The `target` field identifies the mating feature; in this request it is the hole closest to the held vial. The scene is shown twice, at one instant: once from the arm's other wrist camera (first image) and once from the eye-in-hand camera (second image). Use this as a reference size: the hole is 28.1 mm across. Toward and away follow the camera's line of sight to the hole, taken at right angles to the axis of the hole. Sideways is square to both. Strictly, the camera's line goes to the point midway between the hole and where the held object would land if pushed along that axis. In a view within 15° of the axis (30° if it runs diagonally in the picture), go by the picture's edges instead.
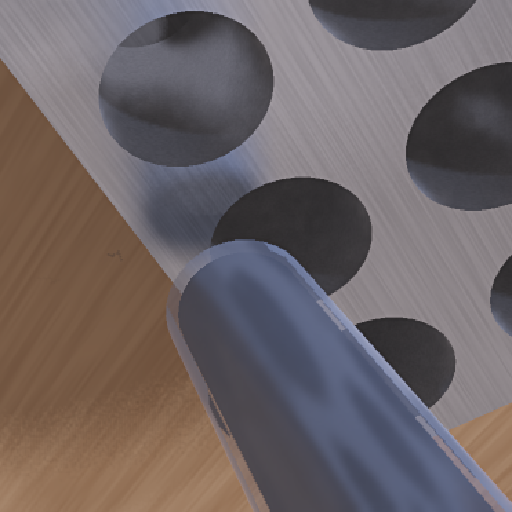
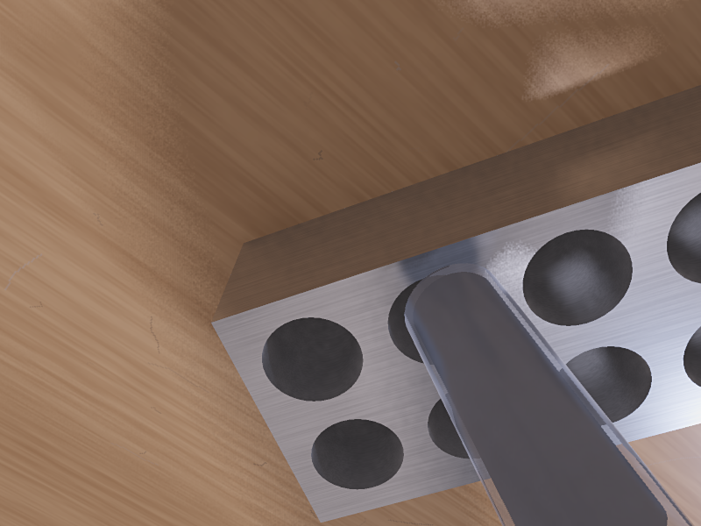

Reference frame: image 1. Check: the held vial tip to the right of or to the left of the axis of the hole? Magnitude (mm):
left, 12 mm
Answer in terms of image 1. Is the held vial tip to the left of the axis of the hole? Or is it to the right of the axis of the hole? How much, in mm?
left, 12 mm
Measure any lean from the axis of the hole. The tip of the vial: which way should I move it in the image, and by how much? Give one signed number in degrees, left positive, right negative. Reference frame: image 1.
-7°
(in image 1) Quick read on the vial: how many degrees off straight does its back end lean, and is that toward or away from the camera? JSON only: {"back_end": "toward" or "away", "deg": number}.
{"back_end": "toward", "deg": 11}
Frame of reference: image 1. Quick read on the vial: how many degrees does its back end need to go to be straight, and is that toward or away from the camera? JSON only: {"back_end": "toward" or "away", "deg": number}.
{"back_end": "away", "deg": 11}
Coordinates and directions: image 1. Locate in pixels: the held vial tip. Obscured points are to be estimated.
[237, 305]
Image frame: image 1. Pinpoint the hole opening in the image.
[290, 245]
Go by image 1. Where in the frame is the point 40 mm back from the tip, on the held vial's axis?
[337, 457]
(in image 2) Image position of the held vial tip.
[452, 304]
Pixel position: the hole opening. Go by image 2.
[440, 321]
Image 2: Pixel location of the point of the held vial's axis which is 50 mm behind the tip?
[558, 474]
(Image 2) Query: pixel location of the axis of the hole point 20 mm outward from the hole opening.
[452, 366]
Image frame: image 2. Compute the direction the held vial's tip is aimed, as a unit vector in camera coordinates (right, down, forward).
[-0.20, -0.49, 0.85]
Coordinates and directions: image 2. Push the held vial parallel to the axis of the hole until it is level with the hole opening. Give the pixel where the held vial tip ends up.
[444, 280]
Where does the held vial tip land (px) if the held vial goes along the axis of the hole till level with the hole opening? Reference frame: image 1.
[219, 259]
